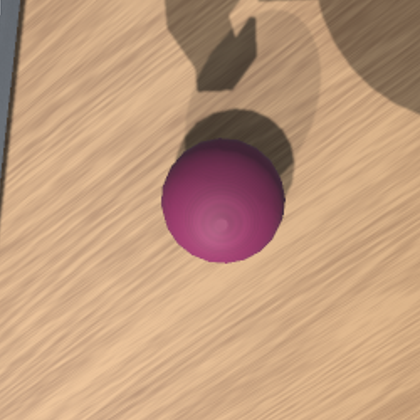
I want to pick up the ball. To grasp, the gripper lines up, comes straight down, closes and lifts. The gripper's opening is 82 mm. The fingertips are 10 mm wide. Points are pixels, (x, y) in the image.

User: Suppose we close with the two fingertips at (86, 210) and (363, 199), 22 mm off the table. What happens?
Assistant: It's held firmly, and lifts cleanly.
